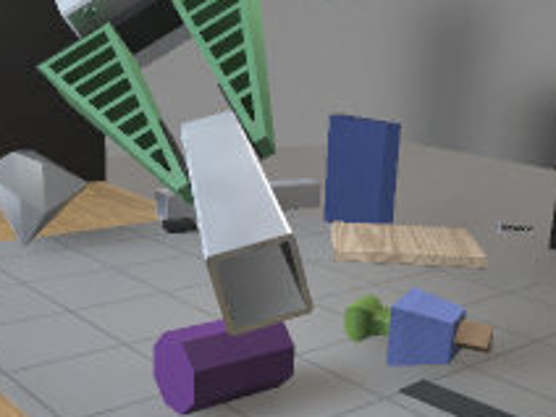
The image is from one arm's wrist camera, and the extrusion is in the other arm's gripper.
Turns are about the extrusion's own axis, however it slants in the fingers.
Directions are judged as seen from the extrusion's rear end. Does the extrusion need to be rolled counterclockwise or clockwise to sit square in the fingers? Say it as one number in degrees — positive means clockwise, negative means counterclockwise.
16
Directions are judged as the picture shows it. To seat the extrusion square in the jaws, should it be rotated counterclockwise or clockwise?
Counterclockwise
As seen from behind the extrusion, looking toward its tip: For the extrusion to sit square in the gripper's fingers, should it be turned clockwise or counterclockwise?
Clockwise
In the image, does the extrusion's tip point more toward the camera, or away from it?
Toward
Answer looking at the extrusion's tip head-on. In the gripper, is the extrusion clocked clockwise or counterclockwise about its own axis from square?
Clockwise
